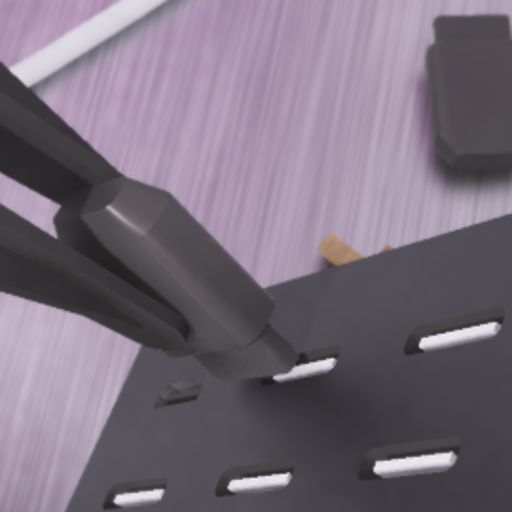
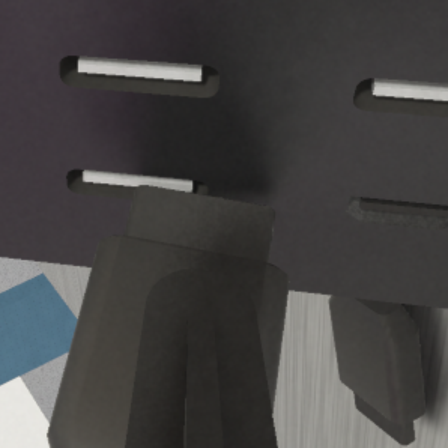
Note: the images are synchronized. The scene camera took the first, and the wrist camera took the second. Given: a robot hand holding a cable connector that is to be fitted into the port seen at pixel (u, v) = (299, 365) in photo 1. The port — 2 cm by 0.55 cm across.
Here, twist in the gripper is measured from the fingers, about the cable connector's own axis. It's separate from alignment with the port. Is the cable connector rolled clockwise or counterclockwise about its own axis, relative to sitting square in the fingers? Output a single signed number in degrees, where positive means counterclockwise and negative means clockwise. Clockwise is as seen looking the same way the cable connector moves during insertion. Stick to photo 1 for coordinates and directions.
-1

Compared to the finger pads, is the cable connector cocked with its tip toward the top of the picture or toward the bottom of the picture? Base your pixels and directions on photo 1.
Down

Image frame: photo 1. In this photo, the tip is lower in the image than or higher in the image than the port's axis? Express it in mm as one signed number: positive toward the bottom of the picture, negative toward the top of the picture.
4.4

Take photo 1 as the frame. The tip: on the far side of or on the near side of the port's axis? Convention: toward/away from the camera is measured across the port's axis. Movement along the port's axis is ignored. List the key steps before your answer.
Photo 1: tip at (258, 368), port at (299, 365)
Photo 2: tip at (204, 203), port at (136, 187)
Let g be the gap along the axis, d the offset away from photo 1's camera, and s the offset downward in photo 1
s ≈ 4.4 mm
In photo 1 it looks 5.4 mm out along the axis: 0.88 g + 0.47 d = 5.4
In photo 2 it looks 9.5 mm across the axis (right is positive): 0.92 d + 0.4 s = 9.5
Solving: g = 1.6 mm, d = 8.4 mm
Answer: Far side

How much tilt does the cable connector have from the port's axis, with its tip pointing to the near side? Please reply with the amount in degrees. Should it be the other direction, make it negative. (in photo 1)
-2

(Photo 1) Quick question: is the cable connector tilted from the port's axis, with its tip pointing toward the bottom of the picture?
Yes

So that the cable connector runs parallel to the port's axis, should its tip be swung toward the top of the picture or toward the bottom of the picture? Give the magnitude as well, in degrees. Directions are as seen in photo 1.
8° up

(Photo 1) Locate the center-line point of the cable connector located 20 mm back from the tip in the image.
(182, 293)

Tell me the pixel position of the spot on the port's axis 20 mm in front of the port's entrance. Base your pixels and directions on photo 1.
(210, 300)

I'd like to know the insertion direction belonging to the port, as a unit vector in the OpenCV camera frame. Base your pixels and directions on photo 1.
[0.75, 0.54, 0.39]

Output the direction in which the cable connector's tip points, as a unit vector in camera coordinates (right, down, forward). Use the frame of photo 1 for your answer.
[0.65, 0.63, 0.42]

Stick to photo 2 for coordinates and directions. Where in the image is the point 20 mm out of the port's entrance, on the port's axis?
(118, 307)

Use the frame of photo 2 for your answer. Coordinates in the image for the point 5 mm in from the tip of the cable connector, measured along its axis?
(198, 233)

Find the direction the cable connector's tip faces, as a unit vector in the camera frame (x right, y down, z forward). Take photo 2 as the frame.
[0.27, -0.77, 0.58]

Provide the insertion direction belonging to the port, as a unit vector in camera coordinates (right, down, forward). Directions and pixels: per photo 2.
[0.19, -0.71, 0.68]

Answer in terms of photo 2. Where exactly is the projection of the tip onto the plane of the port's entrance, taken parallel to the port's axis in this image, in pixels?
(204, 195)

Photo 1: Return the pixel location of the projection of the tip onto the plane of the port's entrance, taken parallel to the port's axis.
(265, 372)

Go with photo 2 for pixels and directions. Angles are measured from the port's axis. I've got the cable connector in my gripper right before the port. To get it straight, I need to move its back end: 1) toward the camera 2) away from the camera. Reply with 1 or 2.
1
